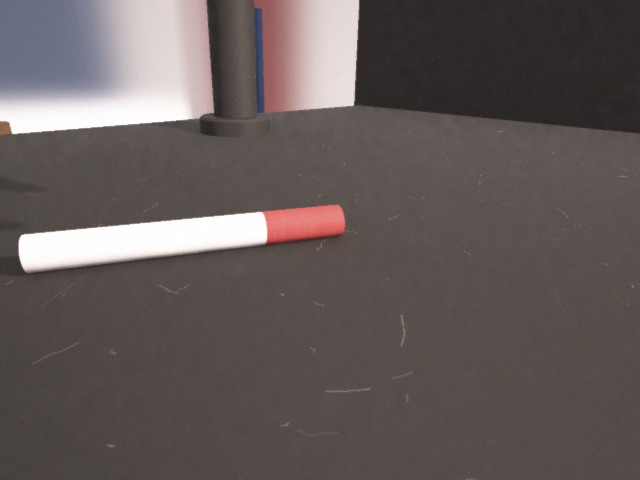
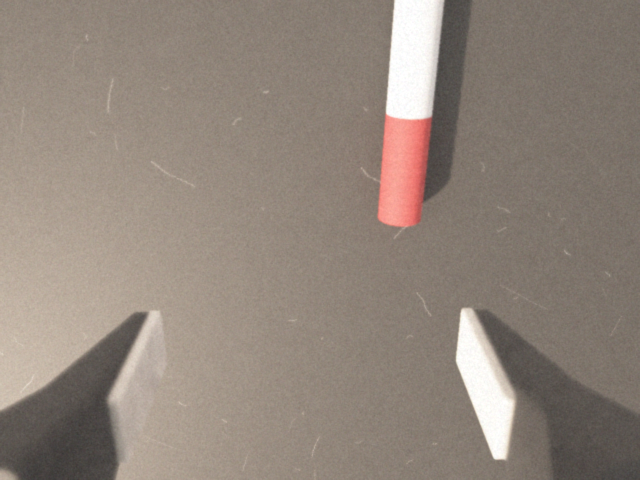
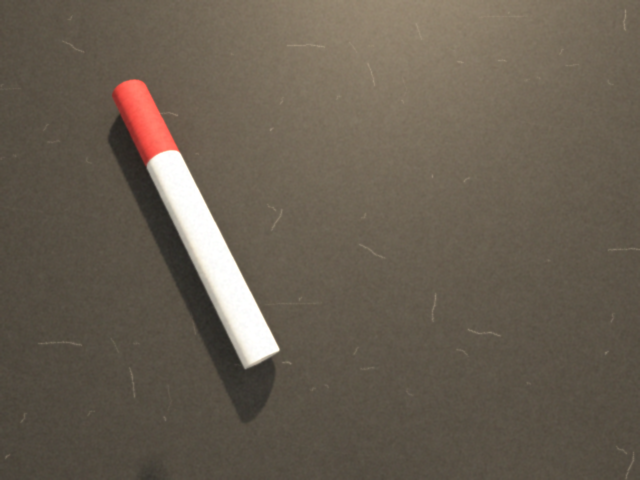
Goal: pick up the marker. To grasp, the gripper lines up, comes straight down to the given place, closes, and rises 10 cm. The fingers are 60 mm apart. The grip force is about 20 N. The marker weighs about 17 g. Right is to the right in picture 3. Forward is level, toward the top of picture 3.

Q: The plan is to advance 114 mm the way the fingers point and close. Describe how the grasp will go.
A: A finger hits the marker on the way in.
